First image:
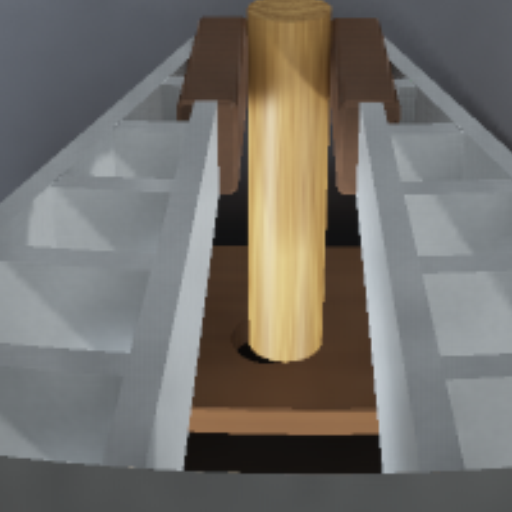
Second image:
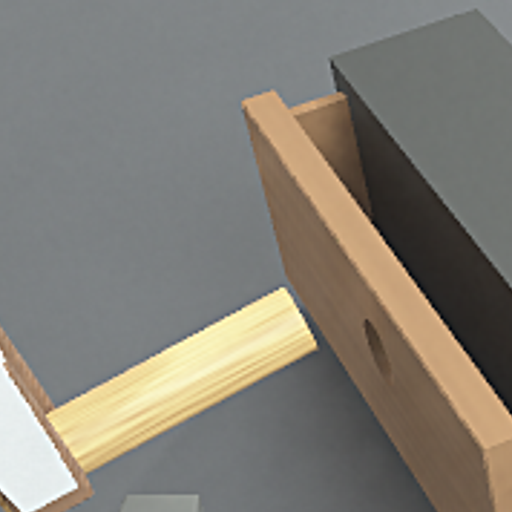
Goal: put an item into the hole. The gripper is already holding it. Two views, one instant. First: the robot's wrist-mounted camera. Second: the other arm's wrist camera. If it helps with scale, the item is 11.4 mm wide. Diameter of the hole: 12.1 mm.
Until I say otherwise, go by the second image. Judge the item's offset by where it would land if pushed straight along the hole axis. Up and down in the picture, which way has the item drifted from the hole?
Up

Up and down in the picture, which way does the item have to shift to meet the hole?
Down

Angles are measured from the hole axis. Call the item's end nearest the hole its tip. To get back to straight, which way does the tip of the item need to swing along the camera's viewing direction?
Away from the camera

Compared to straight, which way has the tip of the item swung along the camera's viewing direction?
Toward the camera

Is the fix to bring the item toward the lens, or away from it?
Away from the lens, 3.6 mm.

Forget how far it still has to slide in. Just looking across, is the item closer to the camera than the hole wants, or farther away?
closer

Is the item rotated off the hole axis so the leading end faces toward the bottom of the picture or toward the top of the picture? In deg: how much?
Up, 8 degrees

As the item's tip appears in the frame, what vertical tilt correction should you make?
Tip tilted down
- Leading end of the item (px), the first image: (285, 339)
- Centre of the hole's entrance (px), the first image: (266, 337)
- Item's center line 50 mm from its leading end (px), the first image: (289, 49)
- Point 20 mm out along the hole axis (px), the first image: (266, 255)
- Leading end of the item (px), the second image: (300, 317)
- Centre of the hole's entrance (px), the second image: (378, 352)
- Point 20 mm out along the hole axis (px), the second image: (266, 394)
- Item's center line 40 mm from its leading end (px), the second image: (82, 435)
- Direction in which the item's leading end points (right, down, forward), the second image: [0.86, -0.49, 0.14]
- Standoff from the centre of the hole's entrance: 10.7 mm
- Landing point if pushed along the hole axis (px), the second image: (360, 295)
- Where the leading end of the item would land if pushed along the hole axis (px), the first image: (284, 381)

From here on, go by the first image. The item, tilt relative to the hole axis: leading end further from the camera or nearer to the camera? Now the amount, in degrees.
Nearer, 10 degrees

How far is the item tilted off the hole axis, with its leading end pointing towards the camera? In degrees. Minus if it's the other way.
10
